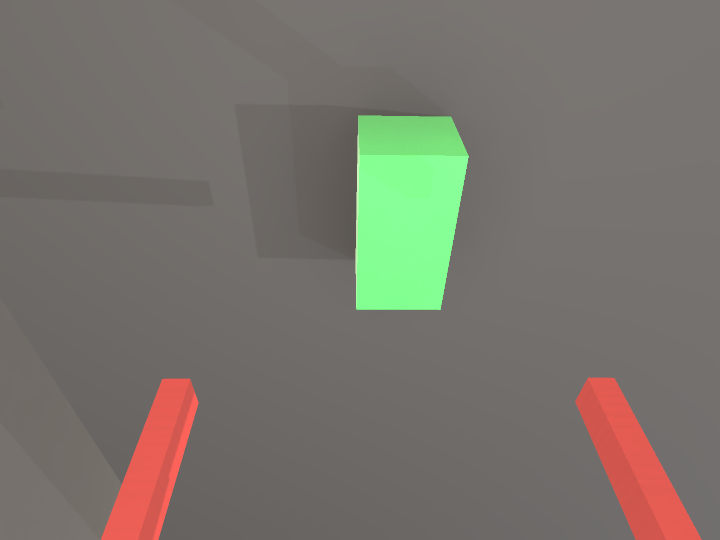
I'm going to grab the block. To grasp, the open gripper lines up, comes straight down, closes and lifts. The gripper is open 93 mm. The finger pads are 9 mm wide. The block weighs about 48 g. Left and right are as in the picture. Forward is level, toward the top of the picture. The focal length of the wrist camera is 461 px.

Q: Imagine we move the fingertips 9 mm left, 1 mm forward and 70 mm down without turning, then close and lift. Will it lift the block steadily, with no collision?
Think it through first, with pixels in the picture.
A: Open fingertips: (221, 221) and (481, 223)
Their height above the table: 10 mm
Way in: clear.
The fingers overlap it by 19 mm from their tips.
Width at the pads: 30 mm
Once gripped, the pads press on it head-on.
Weight: about 48 g
Center of mass: (401, 217), 5 mm horizontally from the middle of where it's gripped
The pads can hold that.
Answer: Yes.

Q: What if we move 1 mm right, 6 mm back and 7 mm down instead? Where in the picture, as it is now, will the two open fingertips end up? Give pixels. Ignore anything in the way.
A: (211, 380) and (566, 380)

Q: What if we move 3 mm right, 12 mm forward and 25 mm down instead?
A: (221, 280) and (569, 281)

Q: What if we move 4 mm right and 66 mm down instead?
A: (256, 230) and (521, 232)

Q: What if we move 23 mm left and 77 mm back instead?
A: (177, 525) and (447, 522)

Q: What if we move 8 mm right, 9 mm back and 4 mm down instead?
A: (237, 395) and (593, 394)

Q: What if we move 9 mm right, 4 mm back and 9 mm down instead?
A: (242, 369) and (595, 368)

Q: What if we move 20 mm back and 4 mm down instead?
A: (215, 419) and (552, 417)

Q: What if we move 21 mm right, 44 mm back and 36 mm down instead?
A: (307, 378) and (562, 378)
